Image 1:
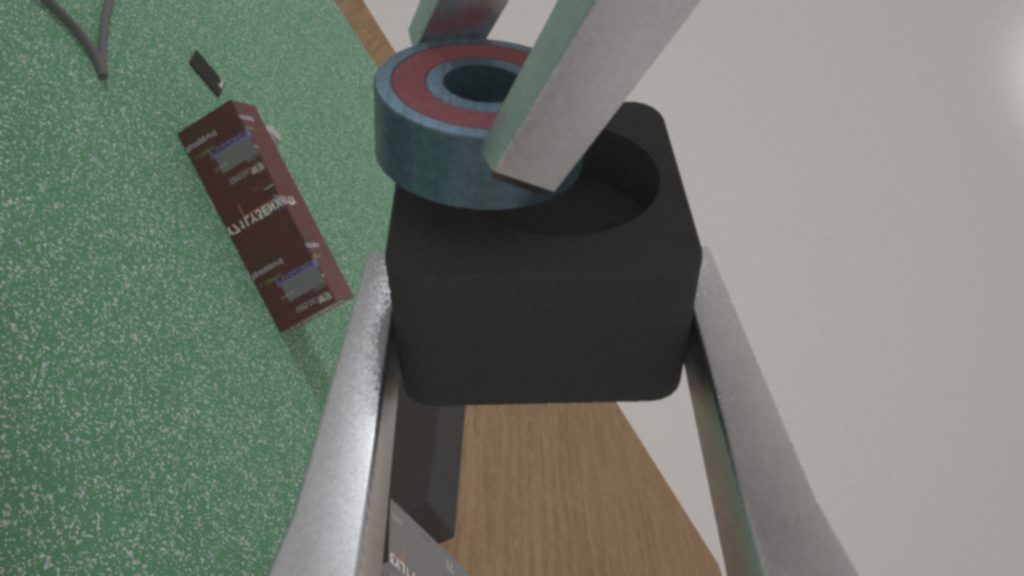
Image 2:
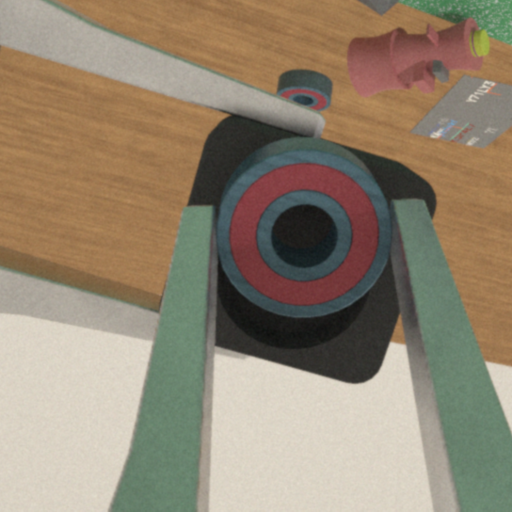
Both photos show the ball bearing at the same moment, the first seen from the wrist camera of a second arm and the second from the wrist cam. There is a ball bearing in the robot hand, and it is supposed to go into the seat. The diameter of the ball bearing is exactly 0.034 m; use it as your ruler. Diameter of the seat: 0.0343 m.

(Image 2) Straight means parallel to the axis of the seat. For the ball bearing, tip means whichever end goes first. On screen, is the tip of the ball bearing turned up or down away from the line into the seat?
up
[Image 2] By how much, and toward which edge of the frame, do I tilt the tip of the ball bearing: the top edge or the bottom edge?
6.1° toward the bottom edge
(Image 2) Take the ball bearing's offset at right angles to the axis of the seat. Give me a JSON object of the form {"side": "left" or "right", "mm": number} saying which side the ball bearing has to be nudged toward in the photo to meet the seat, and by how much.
{"side": "left", "mm": 1}
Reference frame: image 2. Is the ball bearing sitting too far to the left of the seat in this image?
No
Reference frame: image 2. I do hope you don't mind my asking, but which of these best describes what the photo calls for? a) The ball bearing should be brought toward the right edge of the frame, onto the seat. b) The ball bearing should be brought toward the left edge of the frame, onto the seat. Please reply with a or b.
b
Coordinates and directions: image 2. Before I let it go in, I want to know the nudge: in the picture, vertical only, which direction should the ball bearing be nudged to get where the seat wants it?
Down
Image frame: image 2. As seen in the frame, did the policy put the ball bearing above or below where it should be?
Above
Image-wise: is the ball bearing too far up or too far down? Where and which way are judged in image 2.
Too far up
